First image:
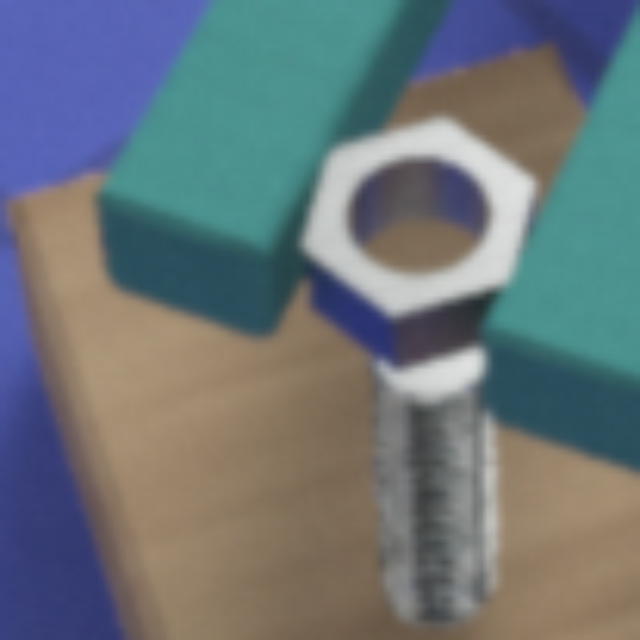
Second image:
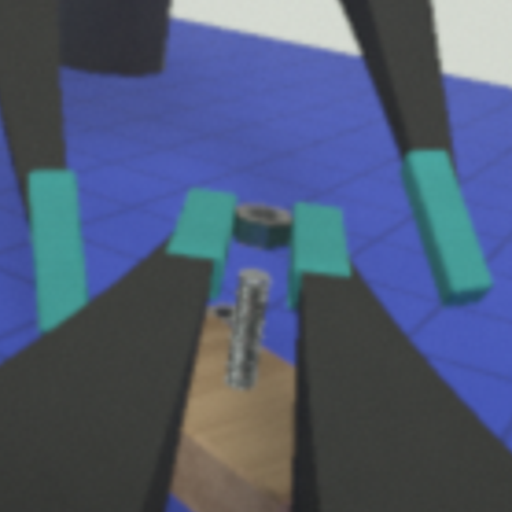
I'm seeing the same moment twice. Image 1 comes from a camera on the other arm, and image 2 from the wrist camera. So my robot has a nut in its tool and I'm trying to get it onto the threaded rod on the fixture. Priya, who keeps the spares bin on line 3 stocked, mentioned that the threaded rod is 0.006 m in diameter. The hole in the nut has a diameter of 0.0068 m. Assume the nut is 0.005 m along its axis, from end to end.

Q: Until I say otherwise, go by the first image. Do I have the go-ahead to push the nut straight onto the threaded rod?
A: Yes. It's lined up and straight, so push it straight on.
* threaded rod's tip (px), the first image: (431,346)
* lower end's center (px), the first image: (423,278)
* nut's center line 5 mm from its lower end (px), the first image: (419,215)
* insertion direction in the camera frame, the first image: [0.00, 0.69, 0.73]
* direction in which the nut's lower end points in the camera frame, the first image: [0.02, 0.69, 0.72]
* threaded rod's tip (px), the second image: (254,274)
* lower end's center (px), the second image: (259,240)
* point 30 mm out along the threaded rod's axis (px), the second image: (276,113)
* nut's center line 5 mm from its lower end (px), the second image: (264,214)
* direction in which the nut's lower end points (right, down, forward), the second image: [-0.16, 0.98, 0.13]
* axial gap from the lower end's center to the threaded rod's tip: 0.6 cm
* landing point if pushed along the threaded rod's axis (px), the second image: (255,273)
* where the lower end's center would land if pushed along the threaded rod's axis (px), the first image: (425,355)
